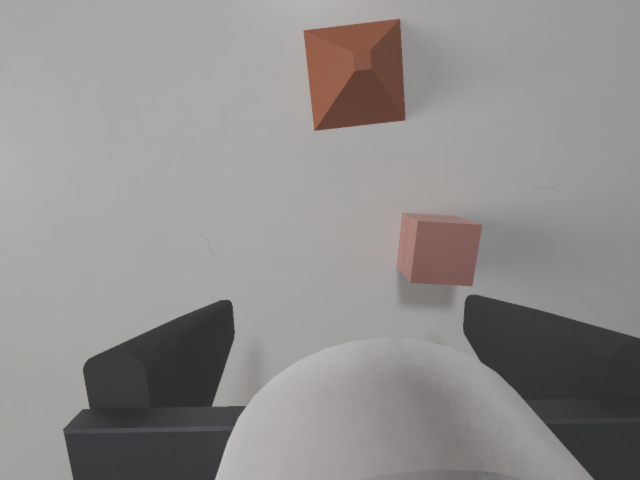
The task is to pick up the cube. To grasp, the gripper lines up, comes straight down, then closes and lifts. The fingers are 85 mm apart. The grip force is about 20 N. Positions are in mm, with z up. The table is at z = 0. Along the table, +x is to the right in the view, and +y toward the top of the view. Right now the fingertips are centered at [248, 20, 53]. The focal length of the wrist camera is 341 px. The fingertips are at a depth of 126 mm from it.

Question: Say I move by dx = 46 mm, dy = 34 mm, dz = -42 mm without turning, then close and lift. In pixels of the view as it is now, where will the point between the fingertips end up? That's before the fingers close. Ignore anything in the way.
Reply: [439, 211]

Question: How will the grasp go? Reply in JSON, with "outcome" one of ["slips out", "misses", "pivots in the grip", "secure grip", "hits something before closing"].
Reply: {"outcome": "secure grip"}
